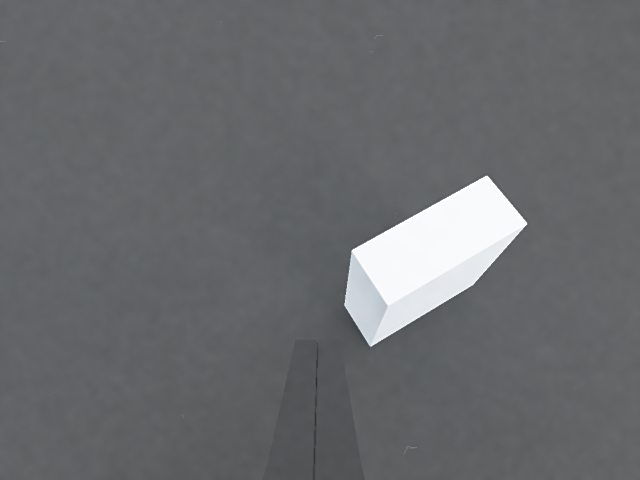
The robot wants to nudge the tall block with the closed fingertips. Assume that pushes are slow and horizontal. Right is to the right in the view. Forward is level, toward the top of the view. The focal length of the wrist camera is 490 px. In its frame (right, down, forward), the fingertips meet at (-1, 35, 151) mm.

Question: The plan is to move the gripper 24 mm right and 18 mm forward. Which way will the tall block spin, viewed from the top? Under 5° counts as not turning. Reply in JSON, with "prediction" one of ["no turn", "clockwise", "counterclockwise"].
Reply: {"prediction": "no turn"}
